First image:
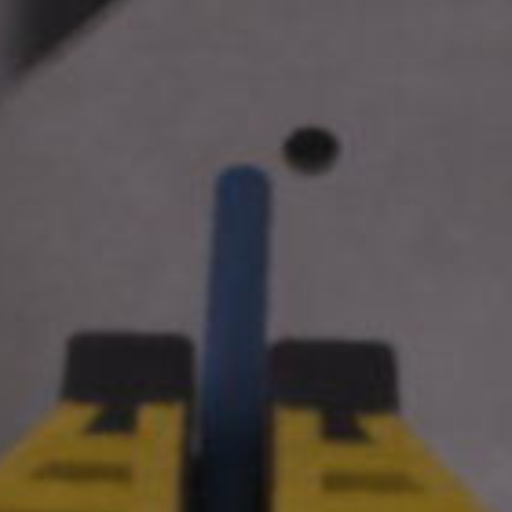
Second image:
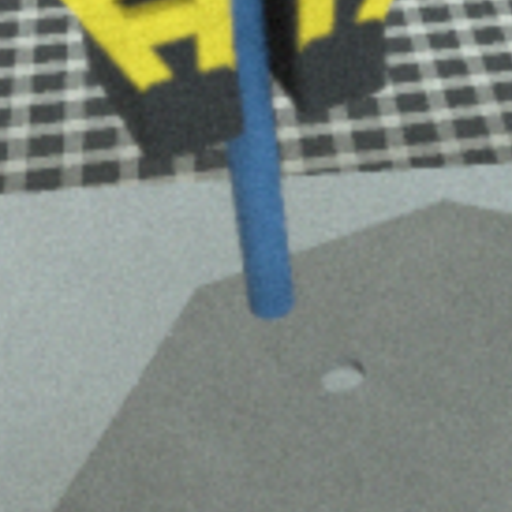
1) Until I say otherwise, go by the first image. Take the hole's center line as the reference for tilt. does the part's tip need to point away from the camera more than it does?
yes
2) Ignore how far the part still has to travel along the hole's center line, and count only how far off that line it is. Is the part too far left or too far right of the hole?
left
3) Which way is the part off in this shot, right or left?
It's off to the left.
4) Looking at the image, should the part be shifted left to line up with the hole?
No
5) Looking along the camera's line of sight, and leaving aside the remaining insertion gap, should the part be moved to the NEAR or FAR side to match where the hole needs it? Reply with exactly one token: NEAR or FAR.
FAR
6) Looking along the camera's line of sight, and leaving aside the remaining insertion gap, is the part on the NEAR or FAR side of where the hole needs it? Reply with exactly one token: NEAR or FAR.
NEAR
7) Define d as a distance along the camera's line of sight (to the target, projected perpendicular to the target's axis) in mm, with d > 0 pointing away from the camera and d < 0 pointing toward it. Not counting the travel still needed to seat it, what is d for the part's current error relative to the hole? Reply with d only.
-3.5
